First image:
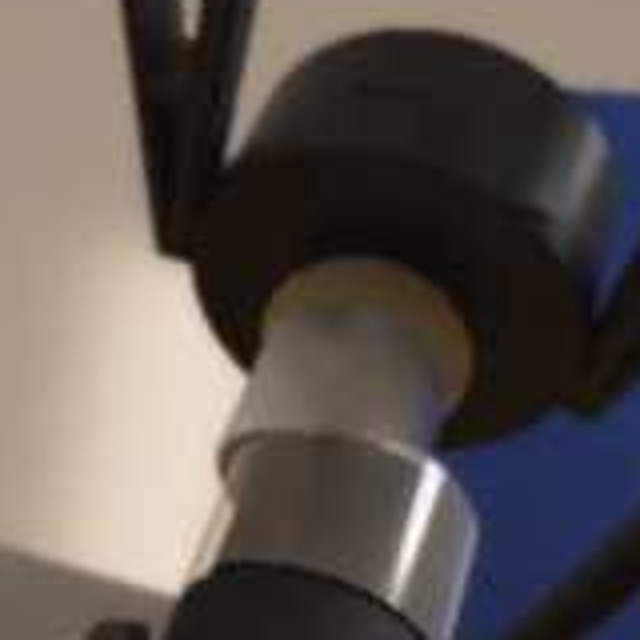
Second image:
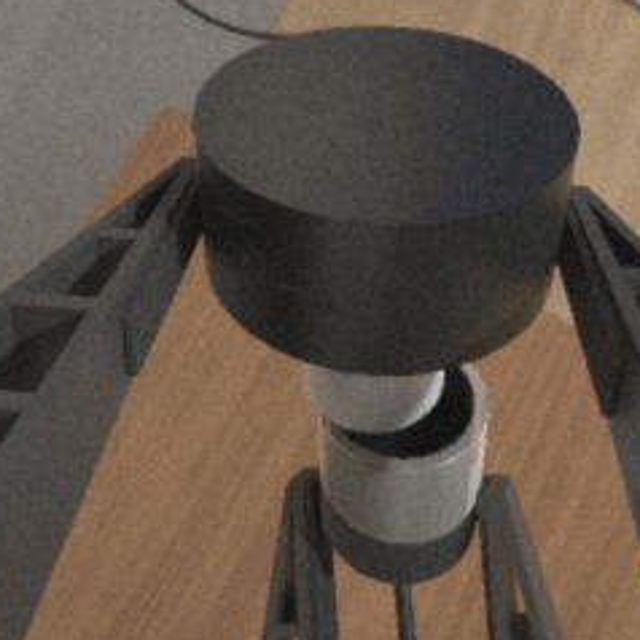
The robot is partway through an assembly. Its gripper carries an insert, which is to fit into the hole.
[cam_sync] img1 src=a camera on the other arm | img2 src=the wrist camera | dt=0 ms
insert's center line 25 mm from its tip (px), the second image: [377, 275]
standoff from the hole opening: 1.2 mm
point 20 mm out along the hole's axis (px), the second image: [404, 315]
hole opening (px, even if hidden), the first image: [351, 504]
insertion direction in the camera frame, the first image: [-0.31, 0.79, -0.52]
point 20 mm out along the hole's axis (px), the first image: [390, 387]
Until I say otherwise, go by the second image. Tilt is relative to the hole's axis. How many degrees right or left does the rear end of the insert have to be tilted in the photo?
2.0° left.
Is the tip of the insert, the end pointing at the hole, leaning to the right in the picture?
No
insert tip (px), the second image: [371, 376]
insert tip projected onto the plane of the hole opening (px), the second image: [371, 380]
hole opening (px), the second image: [402, 395]
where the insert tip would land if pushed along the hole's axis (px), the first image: [304, 502]
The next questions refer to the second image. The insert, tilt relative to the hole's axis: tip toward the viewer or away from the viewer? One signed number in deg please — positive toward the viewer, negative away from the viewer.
0.1
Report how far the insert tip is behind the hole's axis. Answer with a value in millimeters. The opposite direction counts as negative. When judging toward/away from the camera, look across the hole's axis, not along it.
3.1
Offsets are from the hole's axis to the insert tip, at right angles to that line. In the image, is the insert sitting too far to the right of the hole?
No
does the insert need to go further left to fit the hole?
no
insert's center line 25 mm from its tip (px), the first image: [362, 356]
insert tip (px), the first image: [306, 494]
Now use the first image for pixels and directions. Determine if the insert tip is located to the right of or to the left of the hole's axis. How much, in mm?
5.8 mm left
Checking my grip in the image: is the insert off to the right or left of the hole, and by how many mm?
Left, 5.8 mm
